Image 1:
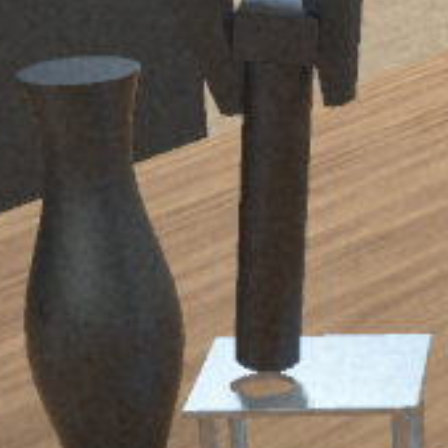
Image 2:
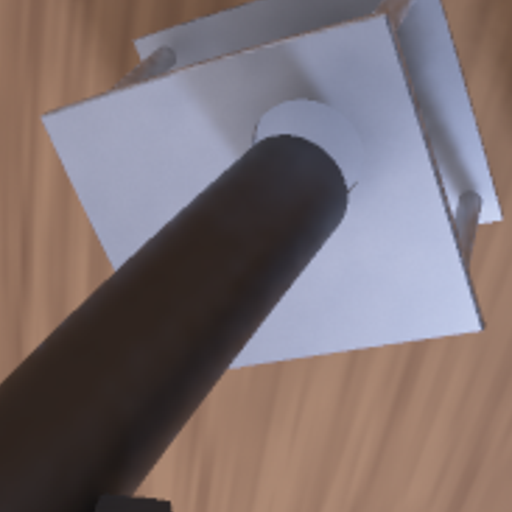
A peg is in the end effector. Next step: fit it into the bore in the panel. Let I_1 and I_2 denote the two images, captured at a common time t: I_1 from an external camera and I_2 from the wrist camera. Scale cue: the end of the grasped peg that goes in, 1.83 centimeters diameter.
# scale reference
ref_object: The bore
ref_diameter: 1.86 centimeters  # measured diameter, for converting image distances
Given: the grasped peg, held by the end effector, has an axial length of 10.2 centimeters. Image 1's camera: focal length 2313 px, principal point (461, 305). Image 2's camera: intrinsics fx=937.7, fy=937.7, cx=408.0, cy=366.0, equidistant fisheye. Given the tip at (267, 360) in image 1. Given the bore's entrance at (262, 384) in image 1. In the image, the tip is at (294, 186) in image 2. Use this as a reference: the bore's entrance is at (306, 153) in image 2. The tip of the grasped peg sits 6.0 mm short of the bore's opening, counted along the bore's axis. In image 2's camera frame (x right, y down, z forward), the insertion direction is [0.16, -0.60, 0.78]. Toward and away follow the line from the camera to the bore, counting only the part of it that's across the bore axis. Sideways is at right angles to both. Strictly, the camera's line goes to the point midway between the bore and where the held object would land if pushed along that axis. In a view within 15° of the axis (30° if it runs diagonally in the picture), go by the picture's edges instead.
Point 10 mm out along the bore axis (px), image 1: (259, 350)
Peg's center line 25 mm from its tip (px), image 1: (270, 276)
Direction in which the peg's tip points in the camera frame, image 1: [-0.07, 0.92, 0.40]
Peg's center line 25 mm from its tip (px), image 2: (223, 263)
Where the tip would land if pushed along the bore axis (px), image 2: (304, 170)
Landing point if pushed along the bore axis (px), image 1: (268, 380)
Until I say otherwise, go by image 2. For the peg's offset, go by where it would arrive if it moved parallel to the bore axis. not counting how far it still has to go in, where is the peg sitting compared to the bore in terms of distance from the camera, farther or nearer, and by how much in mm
farther, 2.8 mm
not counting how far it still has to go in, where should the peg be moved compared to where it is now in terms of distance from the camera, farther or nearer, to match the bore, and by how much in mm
nearer, 2.8 mm
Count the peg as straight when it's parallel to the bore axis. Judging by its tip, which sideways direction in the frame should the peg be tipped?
Left
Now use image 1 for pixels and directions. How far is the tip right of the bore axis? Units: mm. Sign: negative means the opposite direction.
1.8
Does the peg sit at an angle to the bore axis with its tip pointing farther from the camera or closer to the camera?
Farther
